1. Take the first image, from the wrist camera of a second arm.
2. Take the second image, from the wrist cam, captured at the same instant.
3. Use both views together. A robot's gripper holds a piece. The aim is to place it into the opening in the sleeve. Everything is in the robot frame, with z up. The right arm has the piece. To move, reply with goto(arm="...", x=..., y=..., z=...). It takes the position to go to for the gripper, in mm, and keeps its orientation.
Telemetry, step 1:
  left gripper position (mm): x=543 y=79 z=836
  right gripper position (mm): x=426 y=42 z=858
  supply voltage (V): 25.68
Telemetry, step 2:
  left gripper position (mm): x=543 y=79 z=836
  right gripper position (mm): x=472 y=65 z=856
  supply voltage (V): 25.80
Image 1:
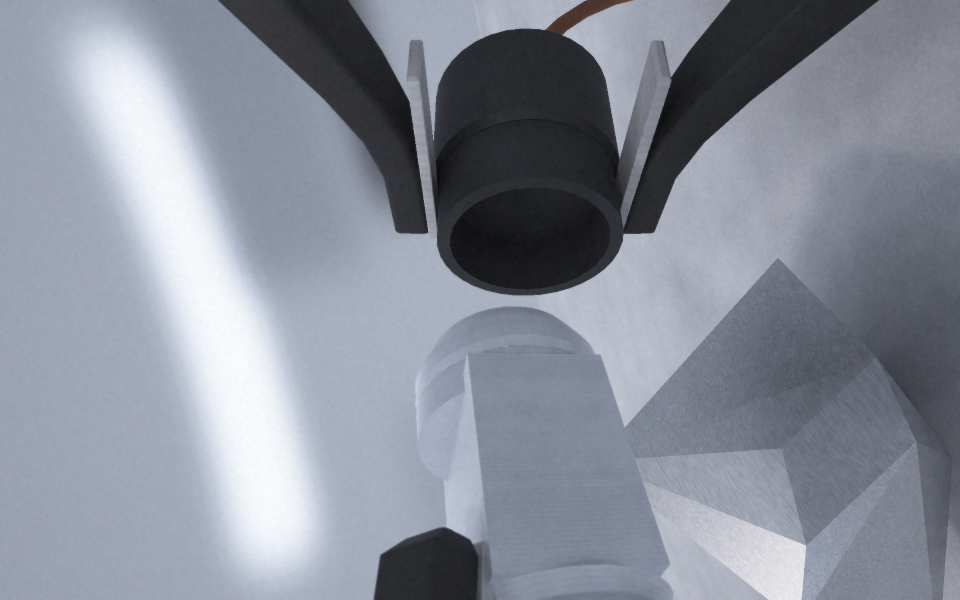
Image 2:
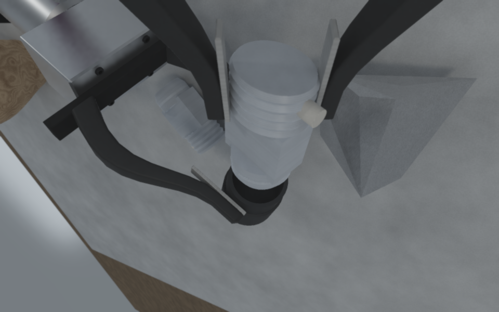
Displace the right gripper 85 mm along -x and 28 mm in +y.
goto(arm="right", x=387, y=93, z=856)
